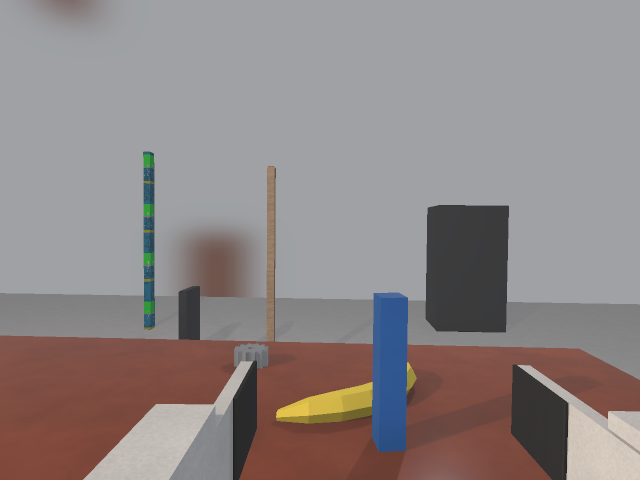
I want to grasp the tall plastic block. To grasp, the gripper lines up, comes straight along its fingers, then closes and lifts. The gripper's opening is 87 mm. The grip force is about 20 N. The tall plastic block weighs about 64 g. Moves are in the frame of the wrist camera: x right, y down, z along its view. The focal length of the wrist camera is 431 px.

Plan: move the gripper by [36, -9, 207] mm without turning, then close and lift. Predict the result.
It's held firmly, and lifts cleanly.

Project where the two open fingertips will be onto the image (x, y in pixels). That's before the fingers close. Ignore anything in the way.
[337, 294] and [443, 295]
